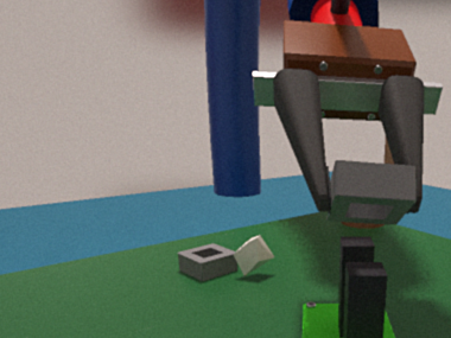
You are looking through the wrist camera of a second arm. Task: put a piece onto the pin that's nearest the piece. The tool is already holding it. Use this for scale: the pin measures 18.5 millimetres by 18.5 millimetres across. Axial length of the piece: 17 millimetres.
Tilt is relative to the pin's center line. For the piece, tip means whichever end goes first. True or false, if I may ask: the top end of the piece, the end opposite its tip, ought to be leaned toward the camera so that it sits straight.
True
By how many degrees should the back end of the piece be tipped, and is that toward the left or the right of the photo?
2°, toward the right.
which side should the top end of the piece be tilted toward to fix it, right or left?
right
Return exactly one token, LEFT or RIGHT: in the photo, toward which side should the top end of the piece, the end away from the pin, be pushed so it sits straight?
RIGHT
